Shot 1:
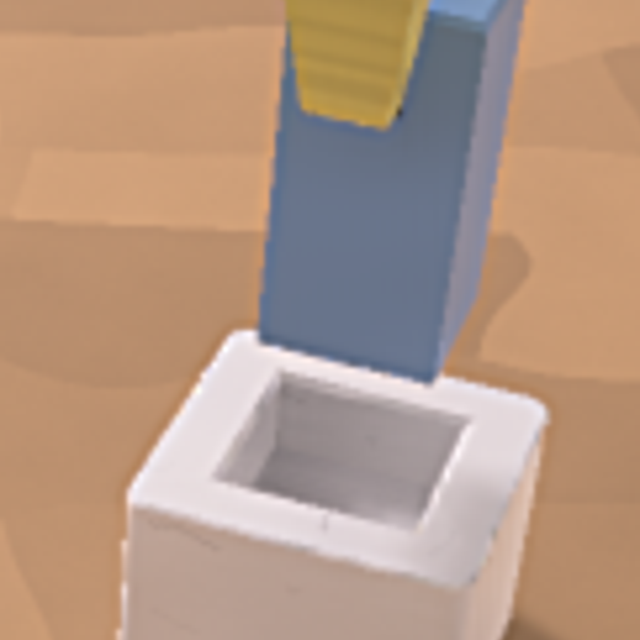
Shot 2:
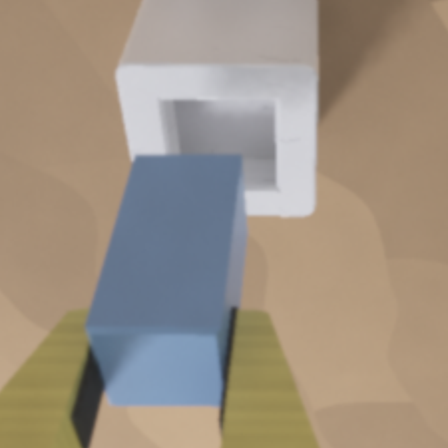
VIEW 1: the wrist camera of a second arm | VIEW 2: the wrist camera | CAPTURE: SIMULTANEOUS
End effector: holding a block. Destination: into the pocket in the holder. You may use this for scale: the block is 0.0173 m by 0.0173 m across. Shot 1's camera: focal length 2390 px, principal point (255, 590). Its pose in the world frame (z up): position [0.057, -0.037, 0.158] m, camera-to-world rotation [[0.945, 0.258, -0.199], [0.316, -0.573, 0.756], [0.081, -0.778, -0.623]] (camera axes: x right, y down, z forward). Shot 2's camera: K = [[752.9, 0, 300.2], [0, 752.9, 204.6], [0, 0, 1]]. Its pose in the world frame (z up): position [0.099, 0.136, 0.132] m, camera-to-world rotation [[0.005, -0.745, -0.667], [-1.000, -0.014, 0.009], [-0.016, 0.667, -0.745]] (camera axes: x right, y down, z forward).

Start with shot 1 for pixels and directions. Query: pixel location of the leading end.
(368, 323)

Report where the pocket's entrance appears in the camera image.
(346, 448)

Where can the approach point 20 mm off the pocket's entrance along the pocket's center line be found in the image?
(368, 274)

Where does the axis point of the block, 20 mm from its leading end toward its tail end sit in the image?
(392, 138)

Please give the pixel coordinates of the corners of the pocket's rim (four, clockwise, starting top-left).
(282, 374), (466, 421), (415, 528), (219, 476)

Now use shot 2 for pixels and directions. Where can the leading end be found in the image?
(194, 192)

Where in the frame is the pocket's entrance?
(222, 146)

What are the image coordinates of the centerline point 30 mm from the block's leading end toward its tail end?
(168, 332)

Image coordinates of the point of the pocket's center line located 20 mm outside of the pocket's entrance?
(210, 222)

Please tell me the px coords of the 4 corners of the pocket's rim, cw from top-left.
(162, 101), (275, 102), (277, 188), (174, 187)

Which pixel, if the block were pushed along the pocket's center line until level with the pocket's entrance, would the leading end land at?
(202, 147)

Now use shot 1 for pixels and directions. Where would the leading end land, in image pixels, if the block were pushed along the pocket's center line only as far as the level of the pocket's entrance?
(354, 429)

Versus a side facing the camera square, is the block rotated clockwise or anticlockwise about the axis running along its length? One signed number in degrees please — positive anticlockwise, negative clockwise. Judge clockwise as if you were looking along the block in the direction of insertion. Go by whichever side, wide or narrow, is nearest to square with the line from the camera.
-12

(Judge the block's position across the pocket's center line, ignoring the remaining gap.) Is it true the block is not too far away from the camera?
No

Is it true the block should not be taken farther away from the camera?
Yes

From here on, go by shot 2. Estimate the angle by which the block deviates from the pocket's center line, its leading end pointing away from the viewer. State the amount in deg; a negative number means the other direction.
0

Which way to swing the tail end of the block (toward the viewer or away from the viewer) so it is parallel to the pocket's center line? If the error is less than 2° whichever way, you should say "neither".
neither

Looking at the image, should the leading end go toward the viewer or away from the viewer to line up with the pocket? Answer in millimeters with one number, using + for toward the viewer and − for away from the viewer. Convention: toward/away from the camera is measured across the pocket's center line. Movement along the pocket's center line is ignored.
+0.9
